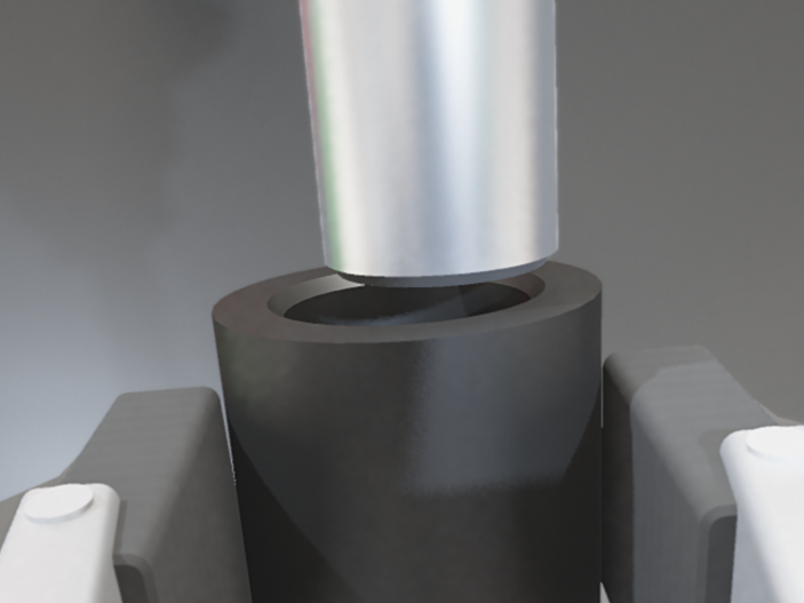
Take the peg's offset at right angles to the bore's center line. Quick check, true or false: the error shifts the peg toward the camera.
True

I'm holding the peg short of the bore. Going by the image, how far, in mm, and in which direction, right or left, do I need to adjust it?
3.4 mm, left

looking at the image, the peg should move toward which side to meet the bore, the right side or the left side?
the left side

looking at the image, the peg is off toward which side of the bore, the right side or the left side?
the right side
